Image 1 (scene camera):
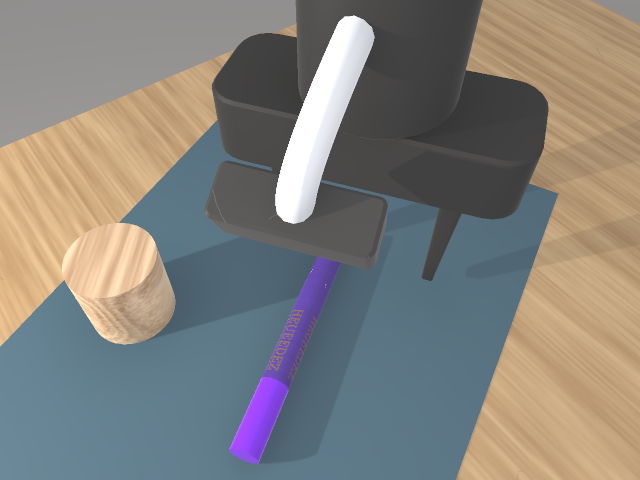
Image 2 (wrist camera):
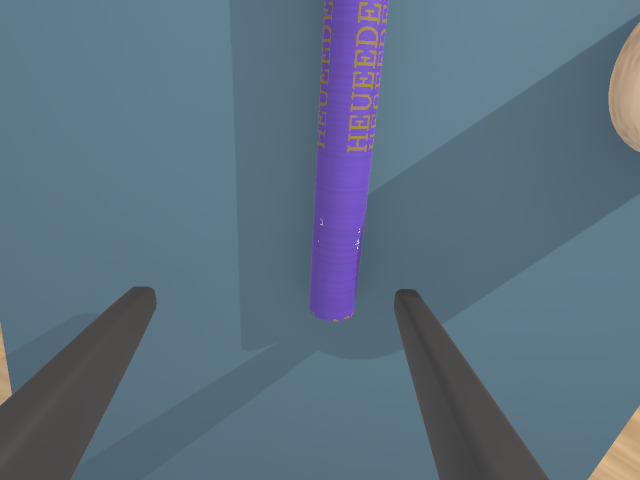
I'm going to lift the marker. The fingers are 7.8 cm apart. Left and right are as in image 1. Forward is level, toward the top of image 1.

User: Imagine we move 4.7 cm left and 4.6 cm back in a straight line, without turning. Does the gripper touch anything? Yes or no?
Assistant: No
